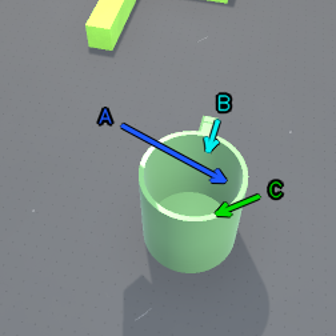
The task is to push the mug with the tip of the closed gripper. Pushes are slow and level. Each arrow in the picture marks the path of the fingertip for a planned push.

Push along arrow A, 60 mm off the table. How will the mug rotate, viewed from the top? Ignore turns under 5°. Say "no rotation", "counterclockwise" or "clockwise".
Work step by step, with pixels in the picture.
The push goes from (122, 125) to (224, 180).
In the picture, it goes mostly right.
The center of mass is at (192, 201). Projected to the push's height, it's at (194, 181).
The push's line passes above the center of mass.
Pushing right, above the center of mass, turns it clockwise.
Answer: clockwise
